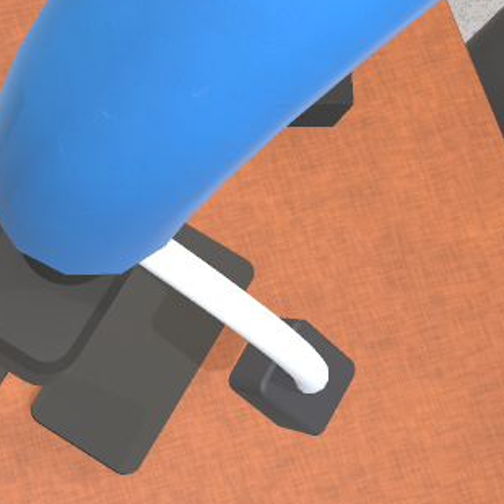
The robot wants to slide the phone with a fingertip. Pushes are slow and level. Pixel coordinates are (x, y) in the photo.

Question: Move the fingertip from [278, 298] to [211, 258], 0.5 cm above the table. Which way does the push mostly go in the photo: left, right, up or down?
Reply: left

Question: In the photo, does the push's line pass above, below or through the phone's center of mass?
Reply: Above it

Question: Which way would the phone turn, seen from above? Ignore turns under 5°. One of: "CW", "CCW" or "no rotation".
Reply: CCW
